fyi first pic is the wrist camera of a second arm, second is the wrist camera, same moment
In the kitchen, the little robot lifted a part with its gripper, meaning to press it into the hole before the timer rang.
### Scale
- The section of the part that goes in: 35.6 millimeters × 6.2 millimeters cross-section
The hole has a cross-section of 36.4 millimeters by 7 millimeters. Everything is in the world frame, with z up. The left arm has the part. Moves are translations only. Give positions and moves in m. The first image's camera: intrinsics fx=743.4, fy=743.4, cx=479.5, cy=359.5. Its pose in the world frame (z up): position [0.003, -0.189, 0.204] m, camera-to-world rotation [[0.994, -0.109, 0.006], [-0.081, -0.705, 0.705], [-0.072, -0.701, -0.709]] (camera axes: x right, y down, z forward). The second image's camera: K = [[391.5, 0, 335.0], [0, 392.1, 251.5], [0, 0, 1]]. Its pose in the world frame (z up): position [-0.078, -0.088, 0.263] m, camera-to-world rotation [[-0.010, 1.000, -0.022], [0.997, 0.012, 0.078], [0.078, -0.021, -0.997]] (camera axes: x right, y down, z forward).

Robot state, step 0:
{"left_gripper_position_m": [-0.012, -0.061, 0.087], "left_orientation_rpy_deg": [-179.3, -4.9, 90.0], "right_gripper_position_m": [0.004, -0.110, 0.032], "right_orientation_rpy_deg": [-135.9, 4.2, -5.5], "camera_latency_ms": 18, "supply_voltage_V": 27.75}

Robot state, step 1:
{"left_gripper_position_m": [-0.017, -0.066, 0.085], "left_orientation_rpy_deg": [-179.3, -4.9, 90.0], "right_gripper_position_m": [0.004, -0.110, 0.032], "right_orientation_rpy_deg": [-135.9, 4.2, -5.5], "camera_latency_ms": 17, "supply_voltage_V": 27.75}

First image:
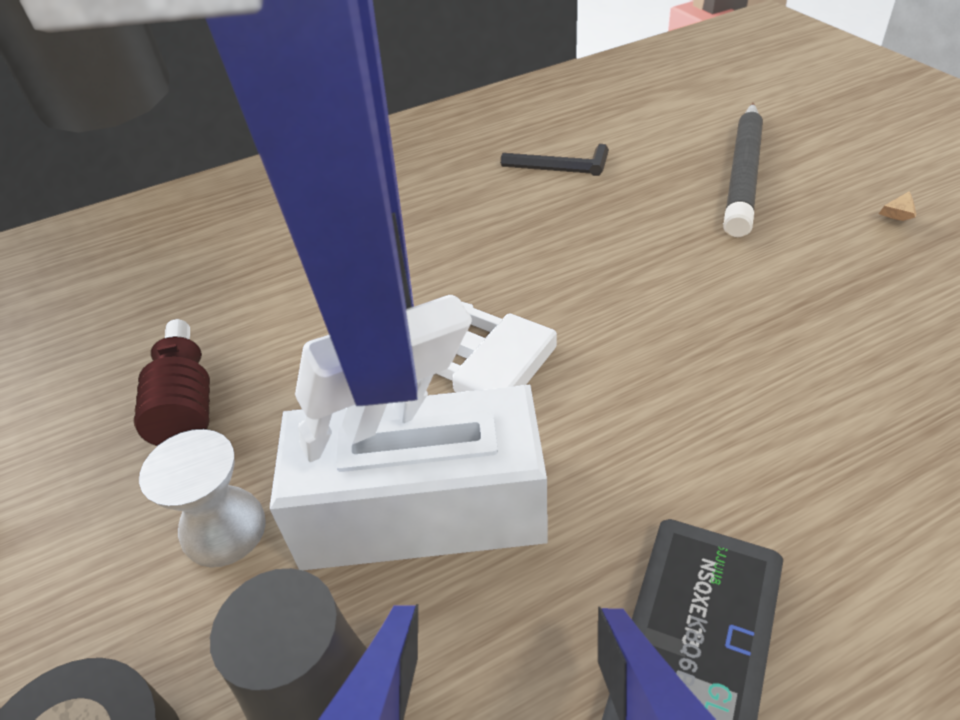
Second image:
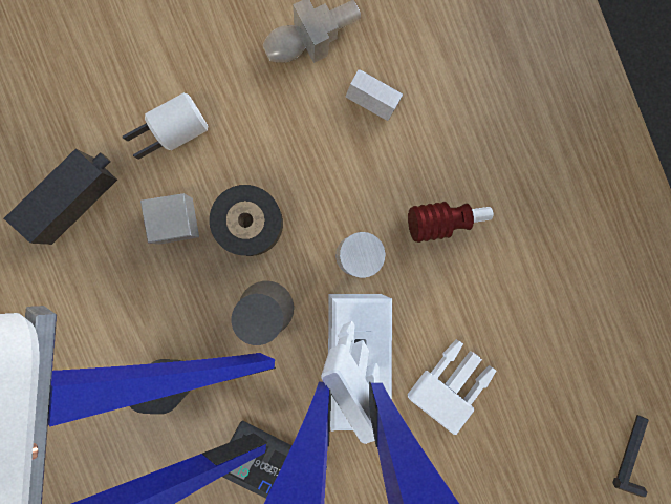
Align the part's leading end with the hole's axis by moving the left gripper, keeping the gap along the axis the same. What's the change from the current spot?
[0.015, 0.000, 0.000]
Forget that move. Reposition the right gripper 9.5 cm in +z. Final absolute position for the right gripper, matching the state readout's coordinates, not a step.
[0.004, -0.110, 0.127]
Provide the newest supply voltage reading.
27.75 V
